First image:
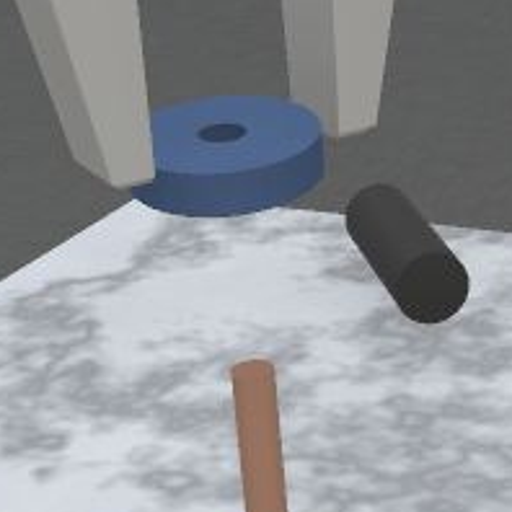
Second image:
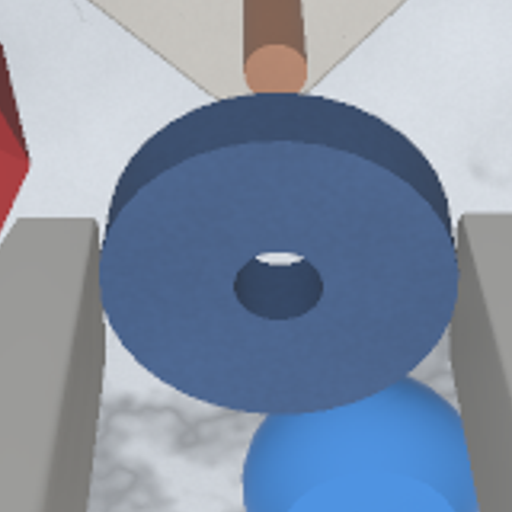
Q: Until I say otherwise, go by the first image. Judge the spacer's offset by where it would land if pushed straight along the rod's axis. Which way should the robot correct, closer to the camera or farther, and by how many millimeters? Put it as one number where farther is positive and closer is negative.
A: -1 mm
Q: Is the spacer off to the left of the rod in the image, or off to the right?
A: It's off to the left.
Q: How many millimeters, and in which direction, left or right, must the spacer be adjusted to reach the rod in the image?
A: 1 mm, right
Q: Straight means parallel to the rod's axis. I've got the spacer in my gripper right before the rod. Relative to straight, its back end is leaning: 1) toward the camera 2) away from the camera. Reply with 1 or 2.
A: 1
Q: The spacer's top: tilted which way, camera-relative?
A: Toward the camera.
